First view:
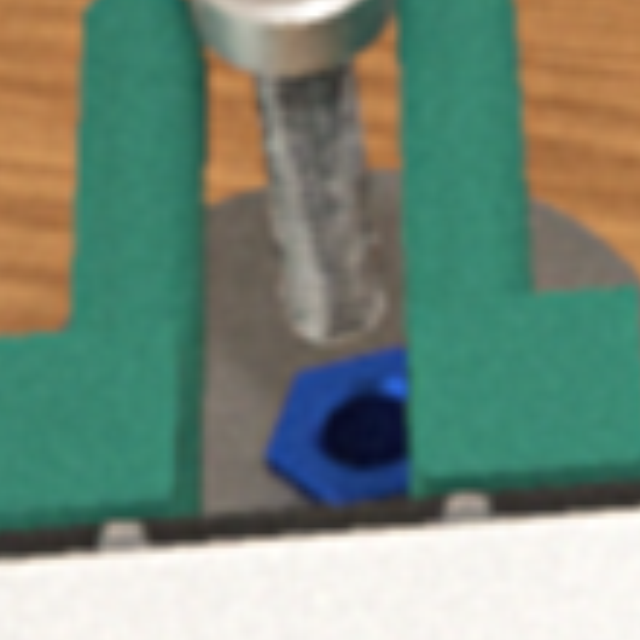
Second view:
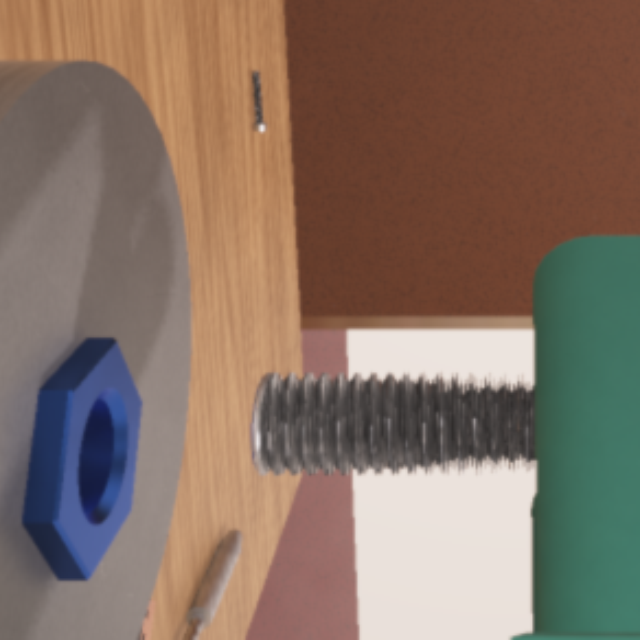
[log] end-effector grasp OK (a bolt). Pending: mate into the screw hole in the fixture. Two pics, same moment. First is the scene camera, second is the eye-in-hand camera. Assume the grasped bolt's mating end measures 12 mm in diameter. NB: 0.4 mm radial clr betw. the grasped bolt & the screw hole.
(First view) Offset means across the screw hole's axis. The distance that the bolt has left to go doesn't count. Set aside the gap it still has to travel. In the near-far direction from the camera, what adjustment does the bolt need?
Move it nearer the camera.
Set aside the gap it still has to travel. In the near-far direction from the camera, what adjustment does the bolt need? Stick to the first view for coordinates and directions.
Move it nearer the camera.
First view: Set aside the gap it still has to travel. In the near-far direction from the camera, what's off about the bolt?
It's too far from the camera.
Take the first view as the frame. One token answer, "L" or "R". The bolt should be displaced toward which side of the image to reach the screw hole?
R
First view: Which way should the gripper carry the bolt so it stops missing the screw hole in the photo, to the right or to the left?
It should carry it to the right.
